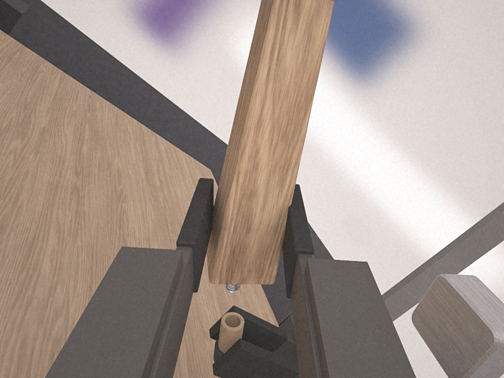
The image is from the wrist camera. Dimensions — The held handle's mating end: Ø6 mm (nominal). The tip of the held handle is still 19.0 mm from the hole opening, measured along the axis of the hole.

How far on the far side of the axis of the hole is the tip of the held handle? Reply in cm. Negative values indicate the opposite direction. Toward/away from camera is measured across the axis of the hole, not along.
-0.08
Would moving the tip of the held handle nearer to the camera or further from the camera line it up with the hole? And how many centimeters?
0.08 cm further
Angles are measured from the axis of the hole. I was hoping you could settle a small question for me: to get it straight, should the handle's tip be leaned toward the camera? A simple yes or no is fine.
Yes
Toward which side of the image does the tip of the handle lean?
Left
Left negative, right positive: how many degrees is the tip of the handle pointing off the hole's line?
-4°
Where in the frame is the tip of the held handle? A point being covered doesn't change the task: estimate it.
[232, 287]
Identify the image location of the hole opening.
[232, 320]
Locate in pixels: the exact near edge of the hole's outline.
[232, 326]
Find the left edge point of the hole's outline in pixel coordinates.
[225, 319]
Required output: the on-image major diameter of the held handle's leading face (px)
14
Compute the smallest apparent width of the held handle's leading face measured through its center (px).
11
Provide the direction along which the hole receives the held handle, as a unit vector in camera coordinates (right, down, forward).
[-0.13, 0.89, 0.43]
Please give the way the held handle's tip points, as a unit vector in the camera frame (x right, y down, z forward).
[-0.19, 0.87, 0.46]
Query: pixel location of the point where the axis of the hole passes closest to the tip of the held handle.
[237, 286]
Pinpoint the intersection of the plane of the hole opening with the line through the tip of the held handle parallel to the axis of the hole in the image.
[227, 321]
